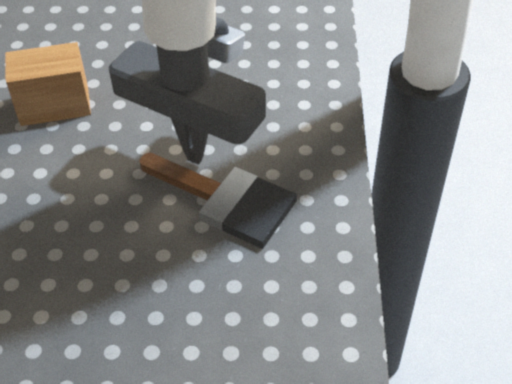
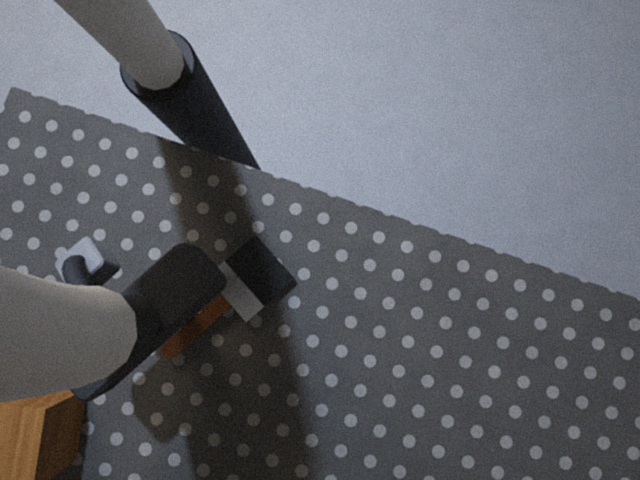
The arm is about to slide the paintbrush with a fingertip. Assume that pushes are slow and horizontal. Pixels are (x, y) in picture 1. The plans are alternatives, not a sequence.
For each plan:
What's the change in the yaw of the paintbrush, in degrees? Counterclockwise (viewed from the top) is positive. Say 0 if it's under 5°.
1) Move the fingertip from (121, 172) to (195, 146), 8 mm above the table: -31
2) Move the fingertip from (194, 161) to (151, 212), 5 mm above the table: 39
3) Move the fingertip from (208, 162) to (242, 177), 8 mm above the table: -12
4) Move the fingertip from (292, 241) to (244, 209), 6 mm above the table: 0
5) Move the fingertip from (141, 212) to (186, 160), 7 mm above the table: -21
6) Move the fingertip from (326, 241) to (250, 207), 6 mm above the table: 0
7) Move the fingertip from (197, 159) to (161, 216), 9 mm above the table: 43
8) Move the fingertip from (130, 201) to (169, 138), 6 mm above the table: -25
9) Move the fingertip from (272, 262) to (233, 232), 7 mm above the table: 0
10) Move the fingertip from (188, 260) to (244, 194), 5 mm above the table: 20
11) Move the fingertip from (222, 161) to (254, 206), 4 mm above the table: -30
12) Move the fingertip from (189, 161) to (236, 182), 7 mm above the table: -9
